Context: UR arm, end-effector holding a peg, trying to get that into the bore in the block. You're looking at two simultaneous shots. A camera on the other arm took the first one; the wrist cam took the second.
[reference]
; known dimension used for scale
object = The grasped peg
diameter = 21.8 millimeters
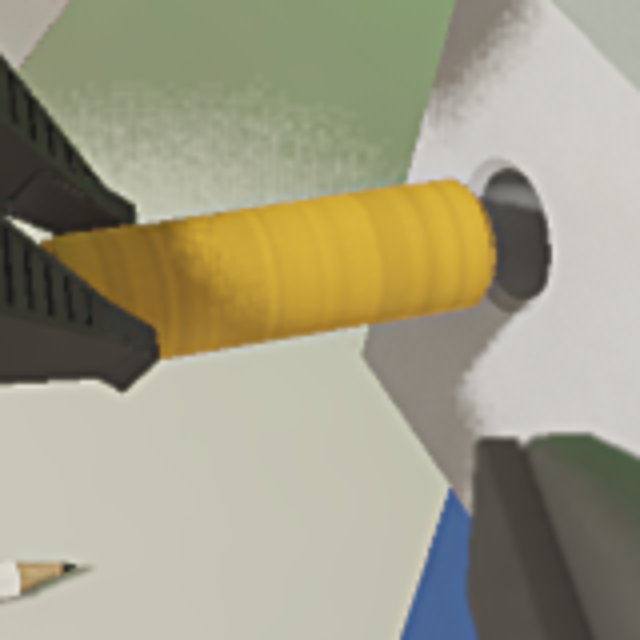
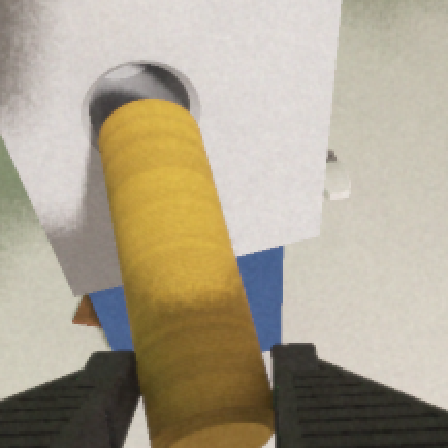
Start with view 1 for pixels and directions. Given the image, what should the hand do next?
Swing the peg's rear end 5° toward the viewer, pivoting on its leading end. Then slide it straight in.
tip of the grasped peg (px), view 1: (469, 241)
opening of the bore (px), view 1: (504, 236)
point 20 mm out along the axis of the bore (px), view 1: (400, 254)
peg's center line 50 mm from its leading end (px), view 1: (183, 287)
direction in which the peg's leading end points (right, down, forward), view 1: [0.95, -0.14, 0.27]
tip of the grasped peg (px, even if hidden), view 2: (149, 135)
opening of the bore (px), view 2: (142, 116)
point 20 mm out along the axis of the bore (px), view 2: (163, 177)
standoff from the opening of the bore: 6.9 mm
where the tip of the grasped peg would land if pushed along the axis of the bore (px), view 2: (142, 115)
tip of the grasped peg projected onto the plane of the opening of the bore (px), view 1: (505, 235)
